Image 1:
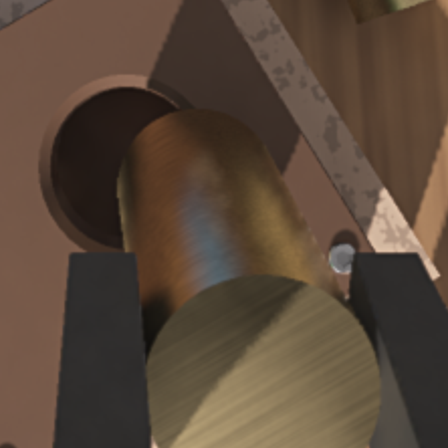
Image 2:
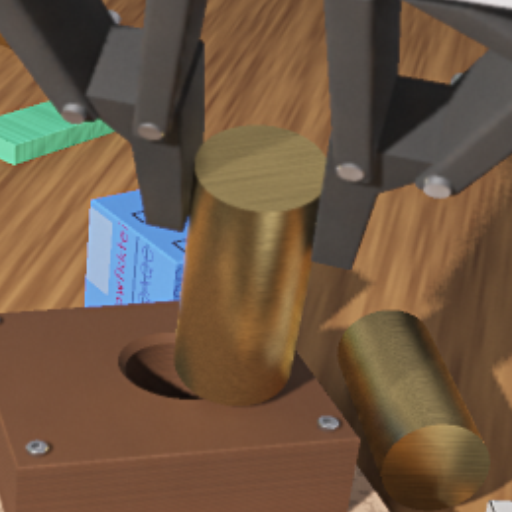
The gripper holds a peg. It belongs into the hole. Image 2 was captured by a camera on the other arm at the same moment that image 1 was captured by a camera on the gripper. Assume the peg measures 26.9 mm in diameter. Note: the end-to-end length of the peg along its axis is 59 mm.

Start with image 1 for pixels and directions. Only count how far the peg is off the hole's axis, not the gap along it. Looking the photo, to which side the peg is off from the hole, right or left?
Right
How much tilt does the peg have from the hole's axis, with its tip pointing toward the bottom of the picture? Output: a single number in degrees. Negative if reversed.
-17.1
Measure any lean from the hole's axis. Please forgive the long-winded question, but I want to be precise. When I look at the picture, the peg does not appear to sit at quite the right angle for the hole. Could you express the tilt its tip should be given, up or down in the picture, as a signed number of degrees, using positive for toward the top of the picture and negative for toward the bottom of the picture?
-17.1°
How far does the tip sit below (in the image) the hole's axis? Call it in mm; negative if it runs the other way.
+3.0
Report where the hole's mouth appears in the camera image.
(127,166)
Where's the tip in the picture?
(197,187)
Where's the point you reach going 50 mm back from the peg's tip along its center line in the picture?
(247,347)
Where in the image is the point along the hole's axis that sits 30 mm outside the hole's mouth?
(125,178)
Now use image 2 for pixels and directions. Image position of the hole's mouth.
(183,364)
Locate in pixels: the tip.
(232,361)
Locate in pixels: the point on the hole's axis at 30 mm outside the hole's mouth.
(194,252)
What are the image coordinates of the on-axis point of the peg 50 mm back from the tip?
(256,201)
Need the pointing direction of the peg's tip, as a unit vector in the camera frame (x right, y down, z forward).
[0.06, 0.67, 0.74]
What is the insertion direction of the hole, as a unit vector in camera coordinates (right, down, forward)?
[0.00, 0.86, 0.50]
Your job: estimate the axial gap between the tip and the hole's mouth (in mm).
5.2 mm
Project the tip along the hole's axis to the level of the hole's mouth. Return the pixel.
(229,380)
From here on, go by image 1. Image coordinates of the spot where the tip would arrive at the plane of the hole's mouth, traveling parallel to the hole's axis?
(195,185)
